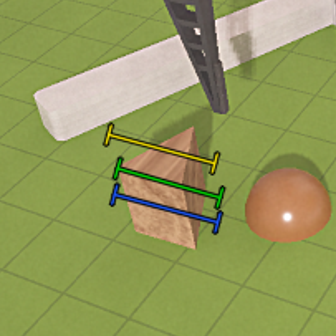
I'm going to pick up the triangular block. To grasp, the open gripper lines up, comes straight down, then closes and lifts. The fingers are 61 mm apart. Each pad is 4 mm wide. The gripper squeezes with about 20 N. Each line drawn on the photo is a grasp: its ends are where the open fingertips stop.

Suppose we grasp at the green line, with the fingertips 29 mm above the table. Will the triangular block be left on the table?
No.
